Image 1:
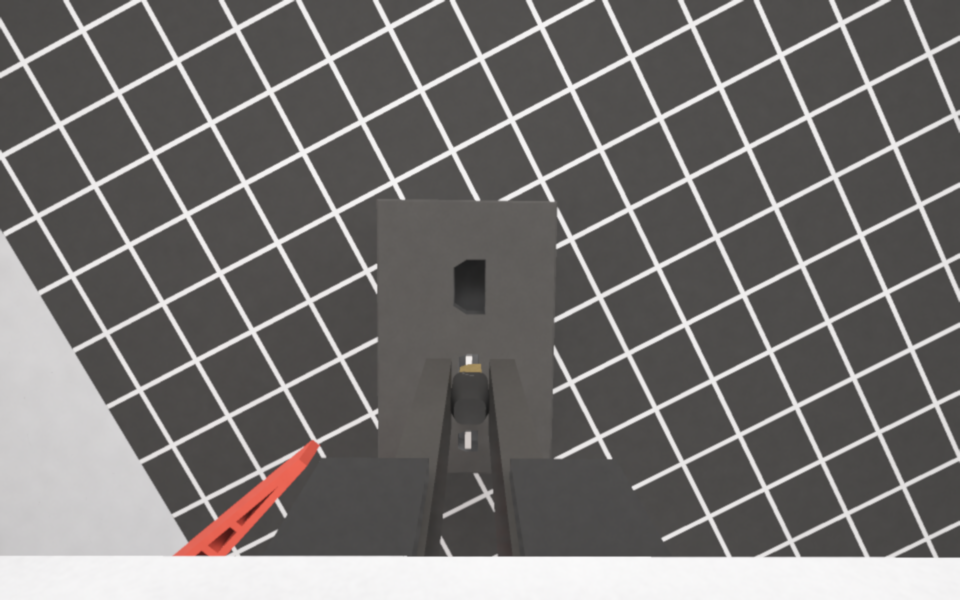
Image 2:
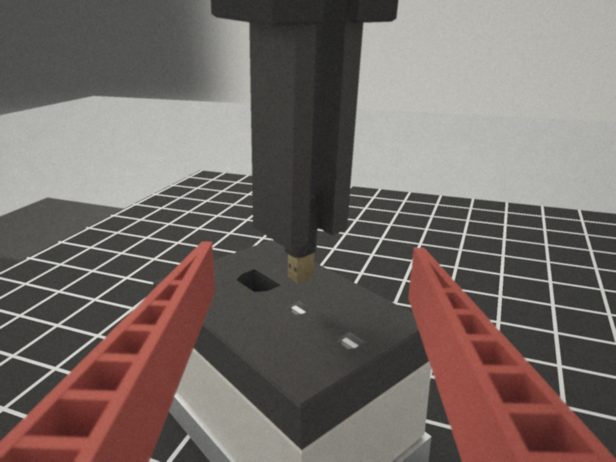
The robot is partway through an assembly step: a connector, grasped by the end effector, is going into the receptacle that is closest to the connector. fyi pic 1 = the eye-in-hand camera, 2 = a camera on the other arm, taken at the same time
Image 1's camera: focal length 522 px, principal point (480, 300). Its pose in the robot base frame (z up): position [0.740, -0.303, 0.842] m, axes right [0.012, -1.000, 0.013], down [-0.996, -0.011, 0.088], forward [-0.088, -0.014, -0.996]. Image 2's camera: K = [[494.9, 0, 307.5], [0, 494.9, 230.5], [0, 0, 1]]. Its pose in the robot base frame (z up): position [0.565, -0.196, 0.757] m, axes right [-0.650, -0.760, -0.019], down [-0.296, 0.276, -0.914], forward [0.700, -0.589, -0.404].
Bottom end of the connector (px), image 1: (470, 374)
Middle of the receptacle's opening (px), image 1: (468, 365)
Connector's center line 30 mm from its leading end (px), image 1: (470, 406)
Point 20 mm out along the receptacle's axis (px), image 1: (468, 377)
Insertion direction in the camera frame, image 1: [-0.01, -0.09, 1.00]
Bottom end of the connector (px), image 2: (299, 277)
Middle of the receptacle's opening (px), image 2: (298, 308)
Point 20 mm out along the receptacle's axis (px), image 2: (297, 264)
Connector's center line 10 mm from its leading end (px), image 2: (300, 255)
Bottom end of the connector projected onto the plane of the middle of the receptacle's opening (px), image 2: (300, 307)
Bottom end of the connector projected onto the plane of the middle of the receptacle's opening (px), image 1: (470, 366)

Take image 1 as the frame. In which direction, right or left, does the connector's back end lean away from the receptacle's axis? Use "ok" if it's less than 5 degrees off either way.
ok

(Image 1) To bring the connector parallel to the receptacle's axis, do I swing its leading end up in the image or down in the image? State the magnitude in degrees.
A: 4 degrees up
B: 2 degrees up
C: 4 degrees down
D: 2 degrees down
C

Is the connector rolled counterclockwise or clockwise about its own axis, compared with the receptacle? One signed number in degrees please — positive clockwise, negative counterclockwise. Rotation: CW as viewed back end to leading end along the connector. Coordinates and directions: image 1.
0

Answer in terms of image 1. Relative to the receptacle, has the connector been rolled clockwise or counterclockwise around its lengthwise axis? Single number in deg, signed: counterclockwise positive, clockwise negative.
0

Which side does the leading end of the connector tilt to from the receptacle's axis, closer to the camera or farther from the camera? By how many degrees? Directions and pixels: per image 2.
Farther, 3 degrees
